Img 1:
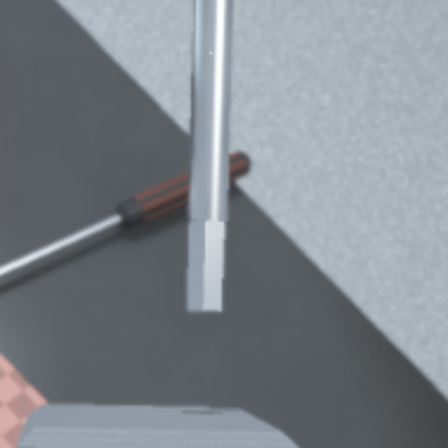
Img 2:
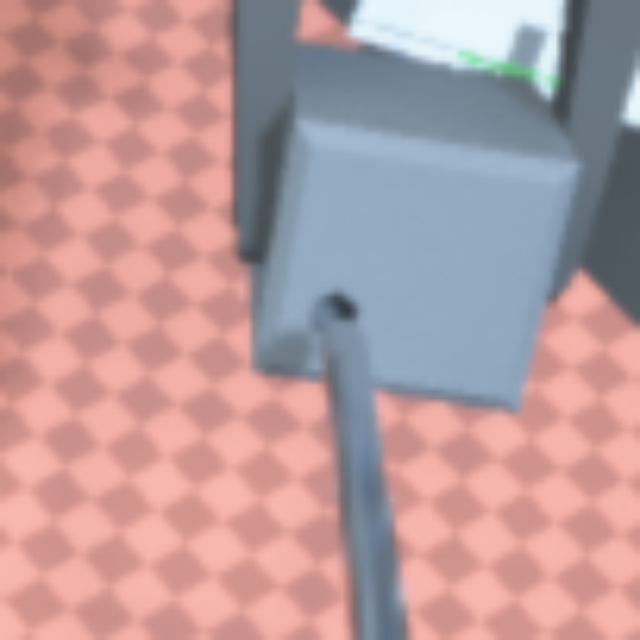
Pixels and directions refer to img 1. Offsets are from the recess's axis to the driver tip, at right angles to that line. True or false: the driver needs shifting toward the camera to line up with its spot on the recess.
False
